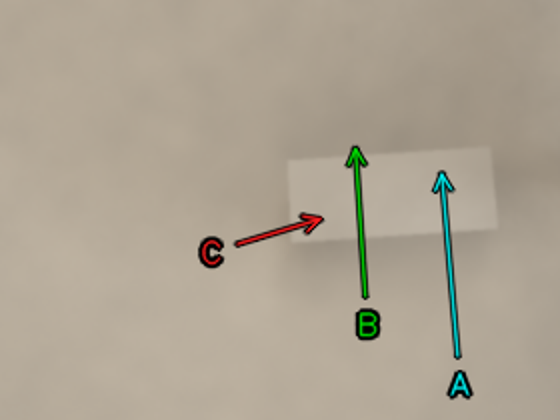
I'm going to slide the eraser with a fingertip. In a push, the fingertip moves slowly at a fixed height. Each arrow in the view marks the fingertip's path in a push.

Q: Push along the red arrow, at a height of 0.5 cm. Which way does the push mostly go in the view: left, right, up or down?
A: right

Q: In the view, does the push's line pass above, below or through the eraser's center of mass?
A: Through it

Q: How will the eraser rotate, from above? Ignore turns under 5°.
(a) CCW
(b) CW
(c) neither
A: c
